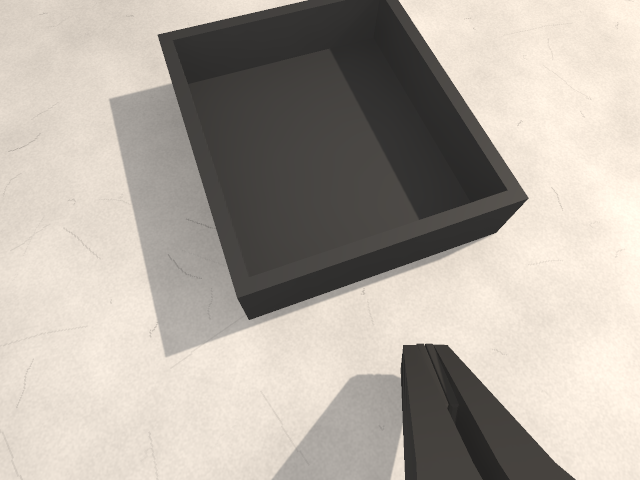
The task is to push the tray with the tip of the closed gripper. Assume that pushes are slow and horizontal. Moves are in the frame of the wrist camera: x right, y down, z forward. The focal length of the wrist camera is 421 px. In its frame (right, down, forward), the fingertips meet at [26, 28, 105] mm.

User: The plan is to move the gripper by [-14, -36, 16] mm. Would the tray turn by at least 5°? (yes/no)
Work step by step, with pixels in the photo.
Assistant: The push goes from [422, 354] to [360, 213].
In the photo, it goes mostly up.
The center of mass is at [324, 140]. Projected to the push's height, it's at [325, 135].
The push's line passes through the center of mass.
Pushing up, through the center of mass, slides it with almost no turn.
Answer: no

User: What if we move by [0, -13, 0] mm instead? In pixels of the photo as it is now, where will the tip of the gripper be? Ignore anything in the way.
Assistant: [422, 301]
